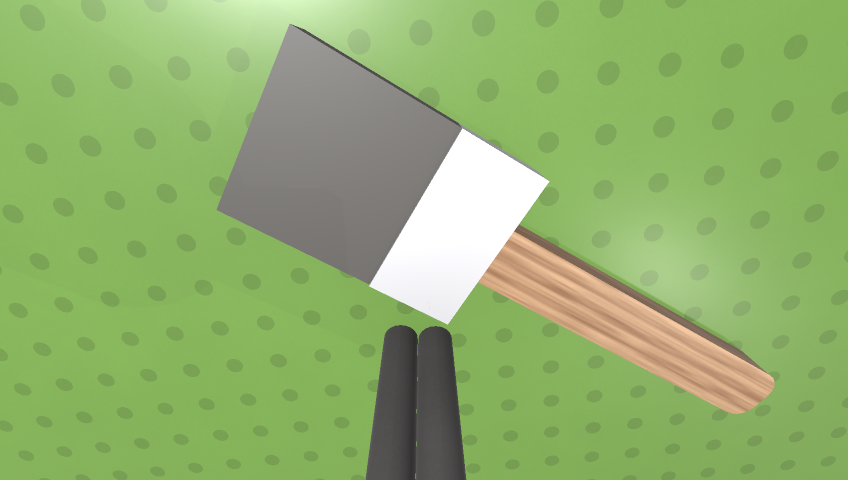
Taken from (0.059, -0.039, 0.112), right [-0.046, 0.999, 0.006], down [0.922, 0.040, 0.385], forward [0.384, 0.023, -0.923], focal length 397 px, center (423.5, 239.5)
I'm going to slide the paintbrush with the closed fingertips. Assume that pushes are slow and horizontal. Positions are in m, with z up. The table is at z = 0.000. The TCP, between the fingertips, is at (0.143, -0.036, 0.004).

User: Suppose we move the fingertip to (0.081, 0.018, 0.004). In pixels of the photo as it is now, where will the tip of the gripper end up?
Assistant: (624, 171)

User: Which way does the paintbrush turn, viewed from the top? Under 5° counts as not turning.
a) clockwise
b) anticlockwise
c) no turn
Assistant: b
